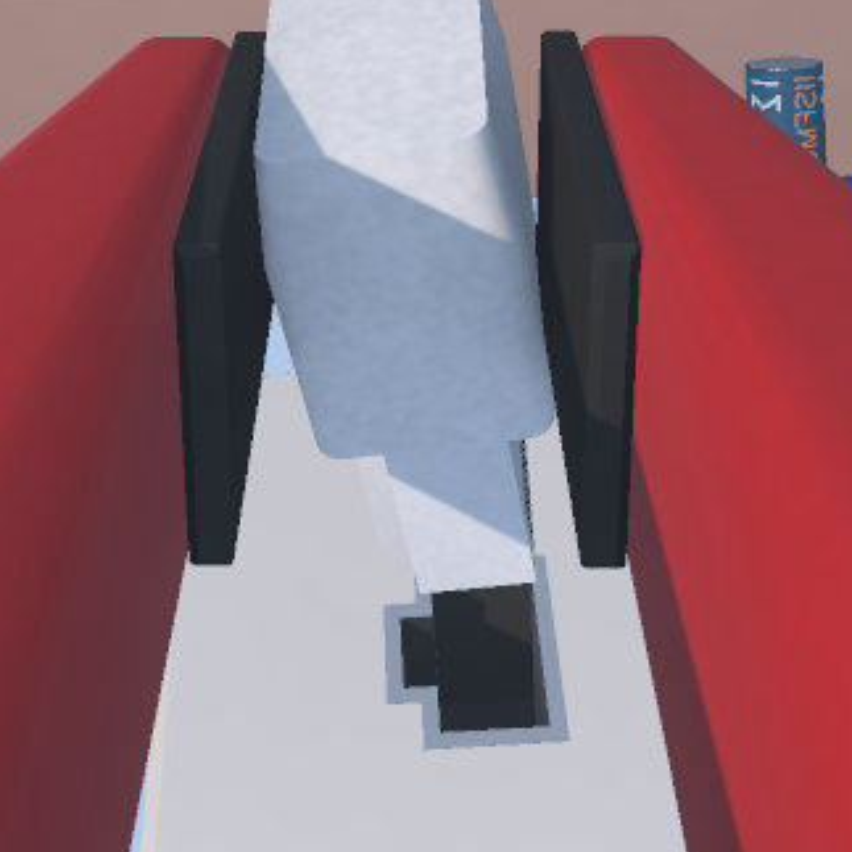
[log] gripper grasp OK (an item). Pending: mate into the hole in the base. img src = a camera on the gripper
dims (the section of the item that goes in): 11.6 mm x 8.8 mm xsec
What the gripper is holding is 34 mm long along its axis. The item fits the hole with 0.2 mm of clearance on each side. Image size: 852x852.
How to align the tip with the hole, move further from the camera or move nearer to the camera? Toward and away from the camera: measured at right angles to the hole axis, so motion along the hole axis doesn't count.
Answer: Further
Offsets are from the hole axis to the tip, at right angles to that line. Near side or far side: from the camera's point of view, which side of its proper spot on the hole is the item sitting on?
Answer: Near side
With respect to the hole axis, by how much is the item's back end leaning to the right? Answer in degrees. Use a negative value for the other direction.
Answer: -6
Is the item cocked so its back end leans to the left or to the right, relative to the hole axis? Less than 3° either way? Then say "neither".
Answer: Left
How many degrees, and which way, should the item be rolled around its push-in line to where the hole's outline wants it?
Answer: 2° counterclockwise.
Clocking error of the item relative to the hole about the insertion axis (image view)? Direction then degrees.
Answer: CW 2 deg
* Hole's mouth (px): (487, 647)
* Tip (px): (474, 507)
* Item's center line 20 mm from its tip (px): (418, 258)
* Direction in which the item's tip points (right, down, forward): [0.19, 0.81, 0.55]
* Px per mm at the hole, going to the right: 15.2
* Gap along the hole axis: 16.5 mm
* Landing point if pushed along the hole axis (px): (483, 677)
